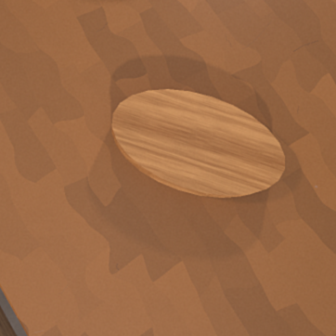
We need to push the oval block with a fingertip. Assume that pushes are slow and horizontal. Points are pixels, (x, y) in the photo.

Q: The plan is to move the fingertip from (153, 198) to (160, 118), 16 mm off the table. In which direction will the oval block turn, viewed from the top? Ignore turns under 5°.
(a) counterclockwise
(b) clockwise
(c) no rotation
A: b

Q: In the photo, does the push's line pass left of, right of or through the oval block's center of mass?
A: Left of it

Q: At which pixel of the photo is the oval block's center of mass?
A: (194, 144)
